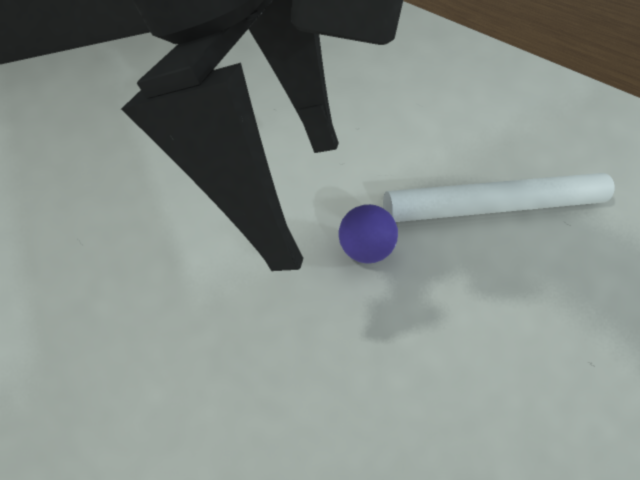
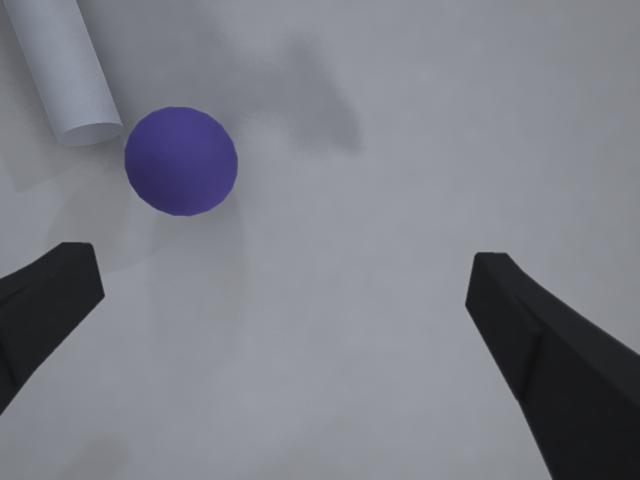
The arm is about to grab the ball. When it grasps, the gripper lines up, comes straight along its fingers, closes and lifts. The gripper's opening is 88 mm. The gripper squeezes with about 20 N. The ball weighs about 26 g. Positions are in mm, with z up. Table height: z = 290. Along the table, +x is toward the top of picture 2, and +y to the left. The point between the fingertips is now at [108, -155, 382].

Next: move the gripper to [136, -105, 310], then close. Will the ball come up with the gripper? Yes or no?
Yes
